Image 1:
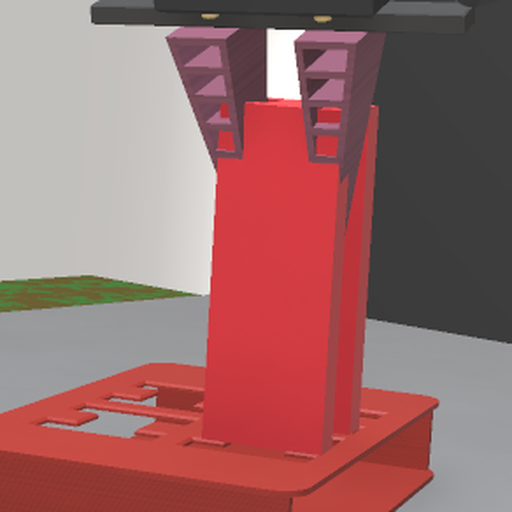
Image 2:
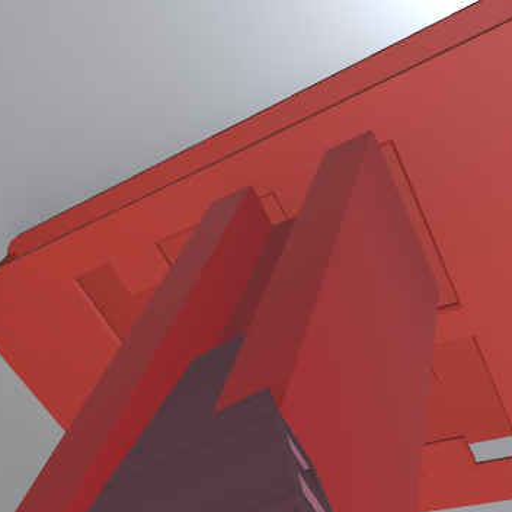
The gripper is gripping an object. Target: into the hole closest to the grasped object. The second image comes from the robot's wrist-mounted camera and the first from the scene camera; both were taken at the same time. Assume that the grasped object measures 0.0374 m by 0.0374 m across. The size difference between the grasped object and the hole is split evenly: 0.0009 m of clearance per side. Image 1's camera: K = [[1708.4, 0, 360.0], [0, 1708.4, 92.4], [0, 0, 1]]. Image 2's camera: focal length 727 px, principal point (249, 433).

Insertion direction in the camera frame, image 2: [0.28, -0.67, 0.69]
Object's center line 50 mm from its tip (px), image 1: (291, 270)

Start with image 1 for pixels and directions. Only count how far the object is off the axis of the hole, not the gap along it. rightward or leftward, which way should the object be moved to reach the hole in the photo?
leftward
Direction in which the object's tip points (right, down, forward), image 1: [-0.06, 1.00, 0.05]
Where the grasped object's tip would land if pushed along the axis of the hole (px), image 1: (281, 443)
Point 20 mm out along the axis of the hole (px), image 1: (267, 375)

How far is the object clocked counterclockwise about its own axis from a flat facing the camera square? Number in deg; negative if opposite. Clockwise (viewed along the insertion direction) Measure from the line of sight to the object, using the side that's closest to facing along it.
-18.9
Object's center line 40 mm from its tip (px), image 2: (289, 352)
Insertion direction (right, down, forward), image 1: [-0.08, 1.00, 0.01]

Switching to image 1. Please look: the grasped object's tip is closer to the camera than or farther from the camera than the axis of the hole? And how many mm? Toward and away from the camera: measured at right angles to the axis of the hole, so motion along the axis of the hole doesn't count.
Closer, 1.4 mm
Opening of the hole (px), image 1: (262, 441)
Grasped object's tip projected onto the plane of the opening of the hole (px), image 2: (328, 238)
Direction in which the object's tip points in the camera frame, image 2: [0.24, -0.66, 0.71]
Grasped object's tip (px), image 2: (326, 245)
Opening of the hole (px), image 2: (342, 260)
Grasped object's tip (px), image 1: (282, 433)

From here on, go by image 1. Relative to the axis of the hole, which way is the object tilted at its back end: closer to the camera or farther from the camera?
Closer

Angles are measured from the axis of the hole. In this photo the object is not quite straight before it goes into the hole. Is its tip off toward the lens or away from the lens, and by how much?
Away from the lens, 2.4°

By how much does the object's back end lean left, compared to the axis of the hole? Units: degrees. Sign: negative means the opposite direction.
0.9

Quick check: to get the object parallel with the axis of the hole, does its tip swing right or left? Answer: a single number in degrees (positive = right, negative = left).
-0.9
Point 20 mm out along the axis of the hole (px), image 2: (323, 309)
